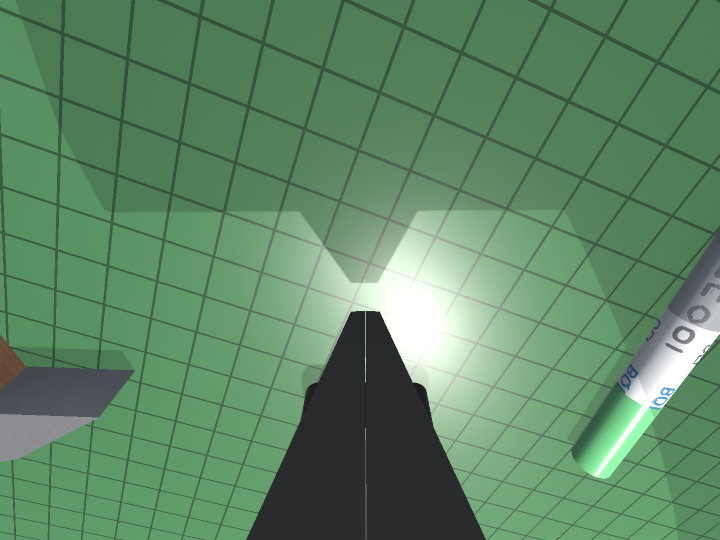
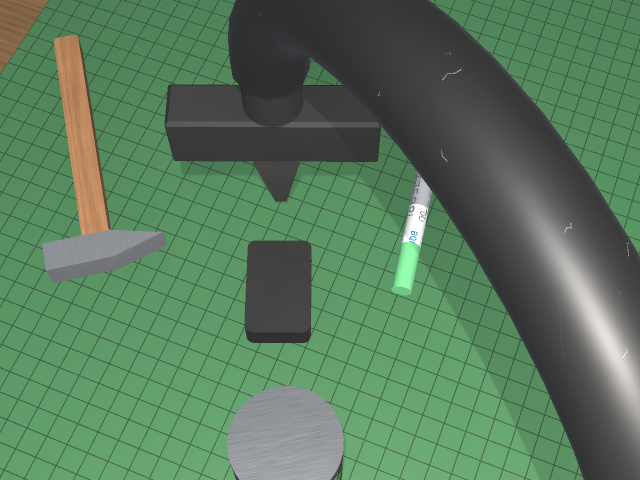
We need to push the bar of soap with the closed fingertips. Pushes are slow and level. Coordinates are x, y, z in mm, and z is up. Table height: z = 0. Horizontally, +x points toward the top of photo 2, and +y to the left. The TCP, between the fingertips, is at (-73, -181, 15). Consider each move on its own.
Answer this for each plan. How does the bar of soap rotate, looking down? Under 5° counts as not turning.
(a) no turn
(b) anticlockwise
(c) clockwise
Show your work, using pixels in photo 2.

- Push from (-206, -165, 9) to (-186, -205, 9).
Center of mass: (279, 291)
Path: (257, 355) to (310, 330)
Looking along the push, its line passes 40 mm right of the center of mass.
Pushing on the right turns it counterclockwise.
Answer: b

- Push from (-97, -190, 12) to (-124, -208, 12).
Center of mass: (279, 291)
Path: (292, 226) to (314, 257)
Looking along the push, its line passes 39 mm left of the center of mass.
Pushing on the left turns it clockwise.
Answer: c

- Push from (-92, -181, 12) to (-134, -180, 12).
Center of mass: (279, 291)
Path: (280, 221) to (279, 268)
The line of the push goes through the center of mass.
That leaves almost no lever to turn it.
Answer: a

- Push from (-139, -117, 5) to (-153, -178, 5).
Center of mass: (279, 291)
Path: (200, 277) to (275, 294)
The line of the push goes through the center of mass.
That leaves almost no lever to turn it.
Answer: a

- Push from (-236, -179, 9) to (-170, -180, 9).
Center of mass: (279, 291)
Path: (275, 393) to (277, 311)
Looking along the push, its line passes 1 mm left of the center of mass.
That leaves almost no lever to turn it.
Answer: a

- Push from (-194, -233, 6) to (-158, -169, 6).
Center of mass: (279, 291)
Path: (345, 341) to (264, 299)
Looking along the push, its line passes 10 mm left of the center of mass.
Pushing on the left turns it clockwise.
Answer: c

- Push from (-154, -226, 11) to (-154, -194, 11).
Center of mass: (279, 291)
Path: (336, 291) to (295, 291)
The line of the push goes through the center of mass.
That leaves almost no lever to turn it.
Answer: a

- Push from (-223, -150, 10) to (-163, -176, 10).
Center of mass: (279, 291)
Path: (236, 376) to (272, 303)
Looking along the push, its line passes 1 mm left of the center of mass.
That leaves almost no lever to turn it.
Answer: a
